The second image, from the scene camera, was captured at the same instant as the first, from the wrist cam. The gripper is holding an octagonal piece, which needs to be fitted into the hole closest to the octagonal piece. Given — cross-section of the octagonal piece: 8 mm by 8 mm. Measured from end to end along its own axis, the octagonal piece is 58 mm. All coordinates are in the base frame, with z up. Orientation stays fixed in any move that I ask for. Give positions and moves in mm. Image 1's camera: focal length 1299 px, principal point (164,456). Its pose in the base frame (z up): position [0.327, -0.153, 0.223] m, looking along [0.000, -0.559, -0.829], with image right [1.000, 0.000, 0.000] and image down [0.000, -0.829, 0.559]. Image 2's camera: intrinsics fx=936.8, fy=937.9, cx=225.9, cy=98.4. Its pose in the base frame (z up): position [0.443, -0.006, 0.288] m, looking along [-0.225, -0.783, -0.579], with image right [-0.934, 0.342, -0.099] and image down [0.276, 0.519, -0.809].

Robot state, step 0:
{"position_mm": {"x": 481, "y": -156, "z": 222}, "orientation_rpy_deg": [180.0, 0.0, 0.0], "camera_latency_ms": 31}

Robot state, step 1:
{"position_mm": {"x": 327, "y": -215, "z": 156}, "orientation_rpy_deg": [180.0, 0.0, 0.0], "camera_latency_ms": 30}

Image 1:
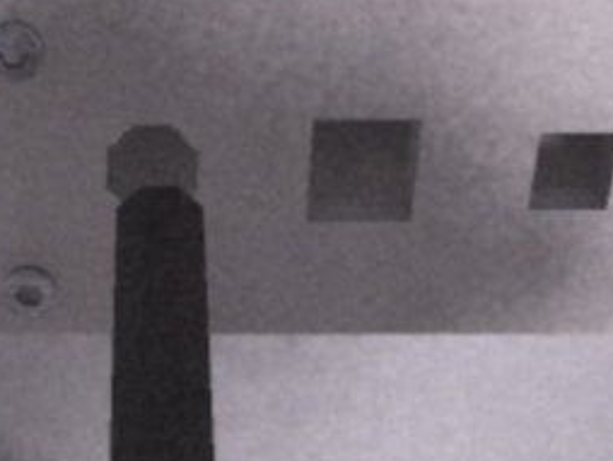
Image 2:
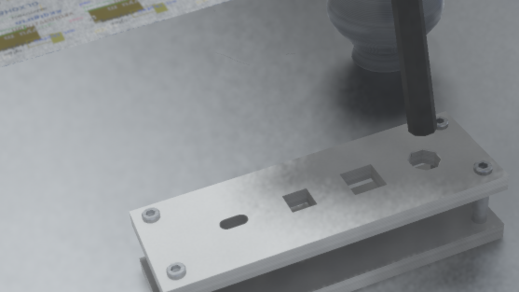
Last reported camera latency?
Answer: 30 ms
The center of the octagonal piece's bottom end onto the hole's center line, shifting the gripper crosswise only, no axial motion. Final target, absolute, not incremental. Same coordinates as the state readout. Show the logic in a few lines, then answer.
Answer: Now at {"x": 327, "y": -215, "z": 156}
Move by {"x": -1, "y": 0, "z": 0}
x: 327 - 1 = 326
y: -215 + 0 = -215
z: 156 + 0 = 156
So: {"x": 326, "y": -215, "z": 156}
